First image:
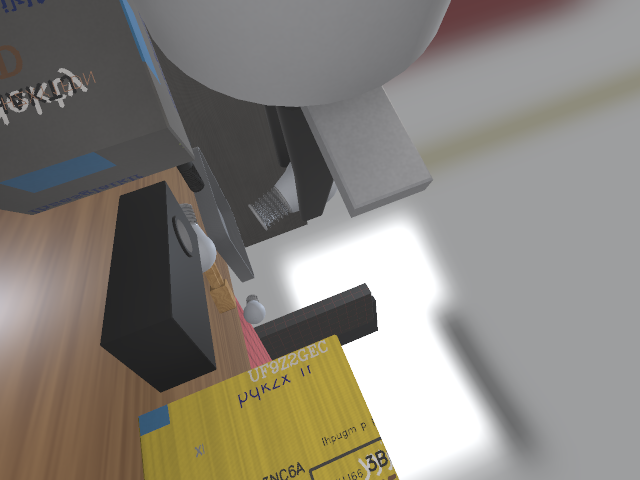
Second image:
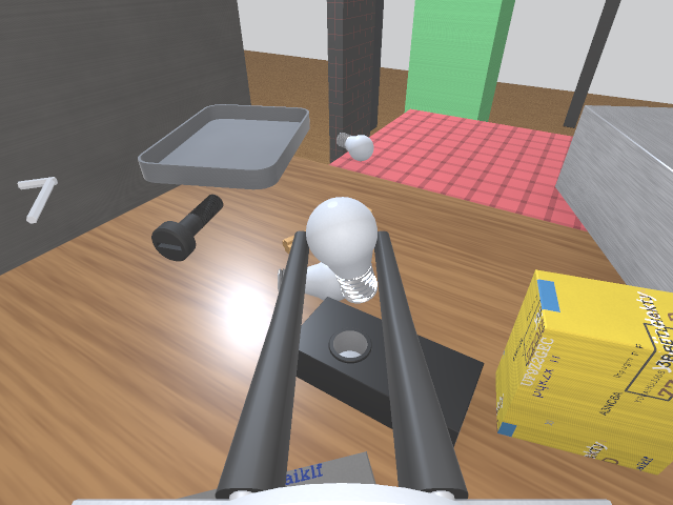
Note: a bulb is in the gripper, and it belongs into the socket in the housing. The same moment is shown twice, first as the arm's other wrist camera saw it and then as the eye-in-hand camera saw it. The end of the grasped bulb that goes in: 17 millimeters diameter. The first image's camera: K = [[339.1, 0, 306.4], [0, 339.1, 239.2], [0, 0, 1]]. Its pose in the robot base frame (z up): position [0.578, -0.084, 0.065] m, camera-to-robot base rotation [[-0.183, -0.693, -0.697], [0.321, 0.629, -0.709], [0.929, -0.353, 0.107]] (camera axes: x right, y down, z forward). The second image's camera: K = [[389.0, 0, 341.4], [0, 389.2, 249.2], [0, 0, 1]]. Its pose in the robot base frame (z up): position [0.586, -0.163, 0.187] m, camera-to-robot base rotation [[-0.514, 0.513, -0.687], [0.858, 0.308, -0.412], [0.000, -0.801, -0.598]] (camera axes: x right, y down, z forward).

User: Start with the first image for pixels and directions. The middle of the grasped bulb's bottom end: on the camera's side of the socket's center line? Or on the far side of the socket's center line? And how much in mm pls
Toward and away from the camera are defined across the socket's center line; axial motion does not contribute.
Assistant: 1.3 mm to the camera's side

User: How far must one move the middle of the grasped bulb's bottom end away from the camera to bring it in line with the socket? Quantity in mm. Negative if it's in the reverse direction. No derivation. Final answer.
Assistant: 1.3

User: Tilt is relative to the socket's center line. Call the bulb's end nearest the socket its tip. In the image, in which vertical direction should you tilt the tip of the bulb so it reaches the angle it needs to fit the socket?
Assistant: Up

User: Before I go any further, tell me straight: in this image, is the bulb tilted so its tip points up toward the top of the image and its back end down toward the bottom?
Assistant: No
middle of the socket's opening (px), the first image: (184, 235)
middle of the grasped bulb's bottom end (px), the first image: (256, 218)
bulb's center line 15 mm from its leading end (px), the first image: (280, 201)
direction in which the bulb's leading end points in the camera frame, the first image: [-0.81, 0.58, -0.09]
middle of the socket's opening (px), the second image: (350, 343)
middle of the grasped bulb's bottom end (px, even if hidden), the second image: (360, 290)
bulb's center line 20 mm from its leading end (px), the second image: (350, 259)
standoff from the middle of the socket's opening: 37.4 mm
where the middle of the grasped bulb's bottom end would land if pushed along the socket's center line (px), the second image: (358, 343)
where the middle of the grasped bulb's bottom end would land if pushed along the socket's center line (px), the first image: (187, 243)
